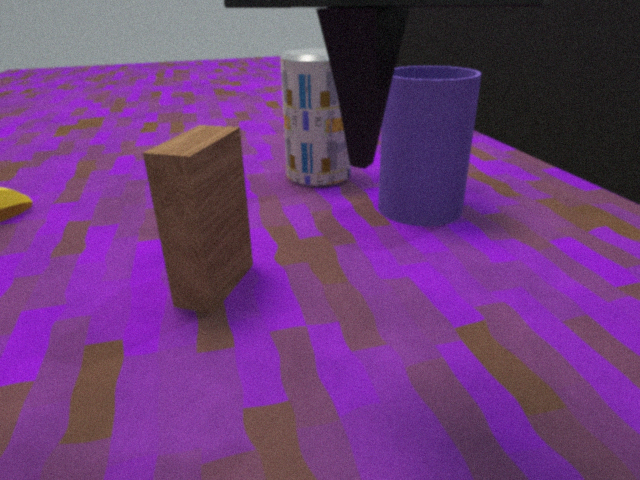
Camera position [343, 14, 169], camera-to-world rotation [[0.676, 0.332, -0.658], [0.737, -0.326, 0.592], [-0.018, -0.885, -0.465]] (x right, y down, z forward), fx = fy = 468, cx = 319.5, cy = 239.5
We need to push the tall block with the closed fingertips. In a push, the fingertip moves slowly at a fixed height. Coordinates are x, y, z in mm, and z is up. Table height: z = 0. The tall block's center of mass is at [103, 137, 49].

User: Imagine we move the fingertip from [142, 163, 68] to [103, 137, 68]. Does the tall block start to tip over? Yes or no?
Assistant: Yes
